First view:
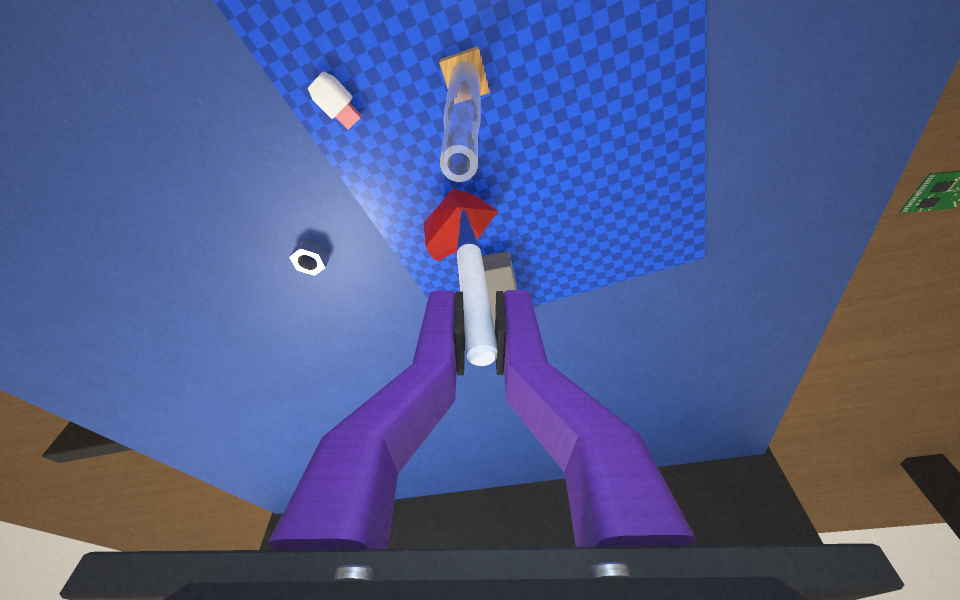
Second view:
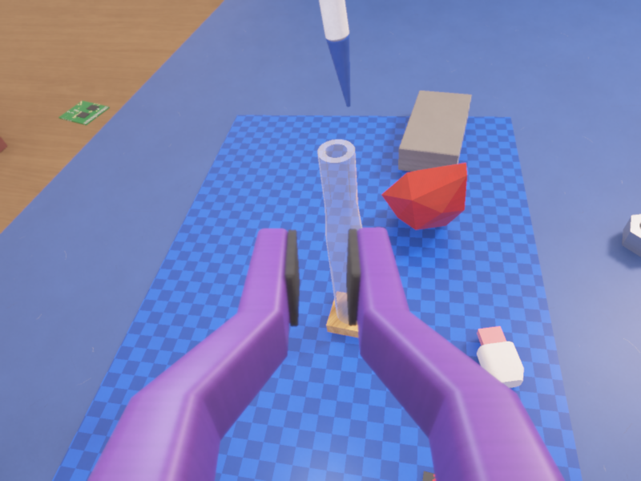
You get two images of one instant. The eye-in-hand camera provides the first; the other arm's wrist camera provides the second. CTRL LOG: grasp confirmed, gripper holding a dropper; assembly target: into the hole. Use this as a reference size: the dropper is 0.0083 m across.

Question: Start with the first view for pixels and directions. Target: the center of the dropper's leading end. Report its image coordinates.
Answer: (463, 211)
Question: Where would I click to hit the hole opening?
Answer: (458, 164)
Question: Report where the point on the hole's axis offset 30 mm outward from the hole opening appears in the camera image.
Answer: (456, 204)
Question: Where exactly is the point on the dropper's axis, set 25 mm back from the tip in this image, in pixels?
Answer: (468, 249)
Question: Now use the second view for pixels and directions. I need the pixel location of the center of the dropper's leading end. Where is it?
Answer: (348, 105)
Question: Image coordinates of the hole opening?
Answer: (336, 150)
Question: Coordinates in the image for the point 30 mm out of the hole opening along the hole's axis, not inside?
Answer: (329, 80)
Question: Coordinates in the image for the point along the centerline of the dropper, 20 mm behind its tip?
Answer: (340, 56)
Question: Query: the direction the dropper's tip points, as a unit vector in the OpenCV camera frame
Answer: [0.18, 0.68, 0.71]
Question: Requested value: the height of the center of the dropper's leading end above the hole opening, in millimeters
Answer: 11.7
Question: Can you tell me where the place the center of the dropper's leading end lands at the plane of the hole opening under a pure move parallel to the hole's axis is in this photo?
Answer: (350, 130)
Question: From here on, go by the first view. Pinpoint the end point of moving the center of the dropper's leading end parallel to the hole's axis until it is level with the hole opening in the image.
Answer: (463, 196)
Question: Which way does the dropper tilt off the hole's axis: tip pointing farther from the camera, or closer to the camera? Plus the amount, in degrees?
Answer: 1 deg farther
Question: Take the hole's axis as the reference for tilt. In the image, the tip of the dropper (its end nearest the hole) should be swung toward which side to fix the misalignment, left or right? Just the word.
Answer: right
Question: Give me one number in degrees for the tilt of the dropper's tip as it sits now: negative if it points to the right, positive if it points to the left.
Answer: +5°
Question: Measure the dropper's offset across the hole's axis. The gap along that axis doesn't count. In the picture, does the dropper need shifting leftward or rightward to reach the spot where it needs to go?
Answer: It needs shifting leftward.
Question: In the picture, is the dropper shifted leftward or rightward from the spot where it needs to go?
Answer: It's shifted rightward.
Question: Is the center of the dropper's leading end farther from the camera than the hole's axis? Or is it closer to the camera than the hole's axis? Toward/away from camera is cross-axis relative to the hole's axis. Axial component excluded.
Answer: farther
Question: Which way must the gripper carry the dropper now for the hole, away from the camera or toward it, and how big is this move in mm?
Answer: Toward the camera, 13.7 mm.
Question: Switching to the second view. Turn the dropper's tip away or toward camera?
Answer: away
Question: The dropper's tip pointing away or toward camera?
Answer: toward
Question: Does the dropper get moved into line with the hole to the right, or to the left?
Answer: left
